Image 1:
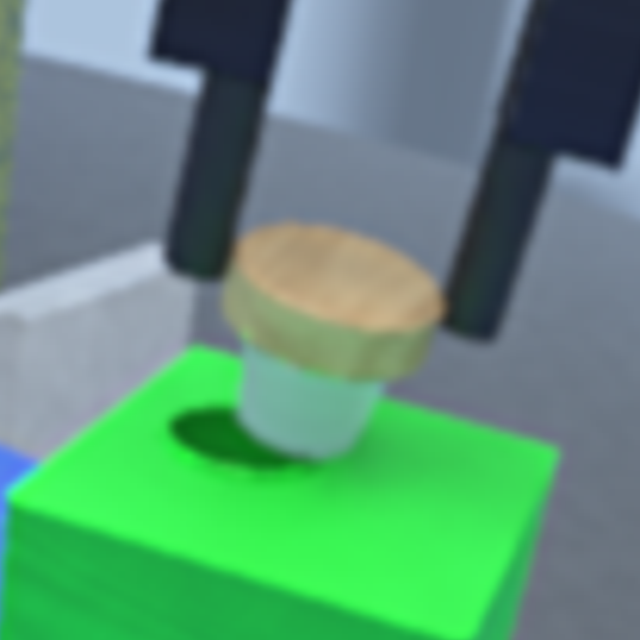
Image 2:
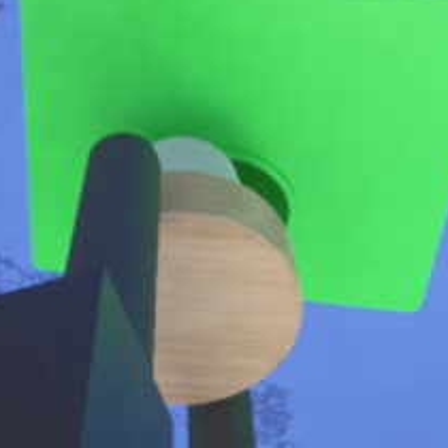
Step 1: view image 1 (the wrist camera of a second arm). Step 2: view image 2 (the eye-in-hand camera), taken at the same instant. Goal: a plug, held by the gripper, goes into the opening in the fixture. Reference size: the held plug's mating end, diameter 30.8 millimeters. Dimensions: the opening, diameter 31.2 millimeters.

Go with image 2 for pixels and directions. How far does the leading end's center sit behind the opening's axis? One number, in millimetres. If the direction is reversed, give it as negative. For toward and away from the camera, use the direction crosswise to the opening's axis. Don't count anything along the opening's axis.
-8.3
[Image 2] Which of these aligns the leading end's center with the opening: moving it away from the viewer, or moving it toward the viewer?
Away
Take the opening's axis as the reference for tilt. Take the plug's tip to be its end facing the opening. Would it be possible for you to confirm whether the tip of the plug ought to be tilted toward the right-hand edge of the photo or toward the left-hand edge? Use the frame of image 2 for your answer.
It ought to be tilted toward the right-hand edge.
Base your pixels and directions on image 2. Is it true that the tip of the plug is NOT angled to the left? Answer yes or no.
no
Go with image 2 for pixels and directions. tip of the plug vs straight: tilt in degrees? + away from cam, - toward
+7°
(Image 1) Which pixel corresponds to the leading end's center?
(297, 422)
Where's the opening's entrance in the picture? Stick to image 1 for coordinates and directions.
(243, 436)
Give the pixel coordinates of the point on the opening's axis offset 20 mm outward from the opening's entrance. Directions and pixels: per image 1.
(257, 345)
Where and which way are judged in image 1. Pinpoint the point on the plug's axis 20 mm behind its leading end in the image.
(321, 339)
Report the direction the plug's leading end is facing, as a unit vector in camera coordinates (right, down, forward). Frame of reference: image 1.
[-0.17, 0.80, 0.57]
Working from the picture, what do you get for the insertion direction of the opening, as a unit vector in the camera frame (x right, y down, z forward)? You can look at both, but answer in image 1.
[-0.10, 0.88, 0.47]
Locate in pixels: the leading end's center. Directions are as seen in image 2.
(181, 185)
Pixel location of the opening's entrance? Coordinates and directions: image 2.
(222, 210)
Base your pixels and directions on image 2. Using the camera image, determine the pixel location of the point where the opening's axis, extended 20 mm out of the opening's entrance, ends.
(217, 286)
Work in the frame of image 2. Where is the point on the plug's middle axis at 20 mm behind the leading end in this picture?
(181, 251)
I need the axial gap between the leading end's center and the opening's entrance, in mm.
2.1
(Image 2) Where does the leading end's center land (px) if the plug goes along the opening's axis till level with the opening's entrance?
(182, 178)
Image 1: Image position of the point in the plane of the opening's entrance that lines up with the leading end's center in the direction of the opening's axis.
(295, 431)
